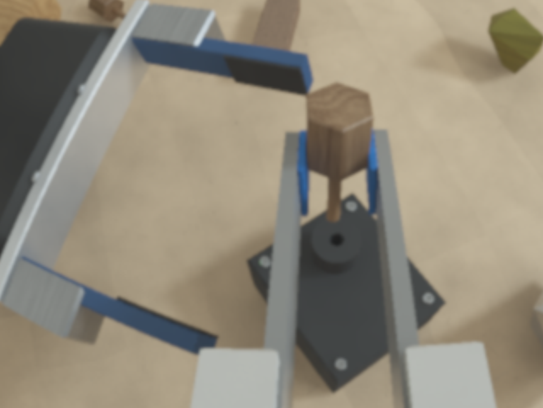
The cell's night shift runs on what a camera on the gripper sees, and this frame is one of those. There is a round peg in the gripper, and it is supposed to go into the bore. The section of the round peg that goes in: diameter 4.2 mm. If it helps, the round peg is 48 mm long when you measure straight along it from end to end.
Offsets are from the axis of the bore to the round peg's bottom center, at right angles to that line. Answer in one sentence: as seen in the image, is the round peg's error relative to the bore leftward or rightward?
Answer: Its error is leftward.
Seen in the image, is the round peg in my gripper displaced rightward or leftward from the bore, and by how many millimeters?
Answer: Leftward, 2.2 mm
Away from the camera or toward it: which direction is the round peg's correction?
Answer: Away from the camera.
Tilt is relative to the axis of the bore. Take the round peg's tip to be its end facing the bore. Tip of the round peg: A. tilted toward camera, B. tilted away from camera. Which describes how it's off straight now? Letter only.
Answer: A
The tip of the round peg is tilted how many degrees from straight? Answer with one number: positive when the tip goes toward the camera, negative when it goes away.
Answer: +10°
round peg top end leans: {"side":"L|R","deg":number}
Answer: {"side":"L","deg":2}
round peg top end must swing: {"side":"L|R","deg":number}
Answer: {"side":"R","deg":2}
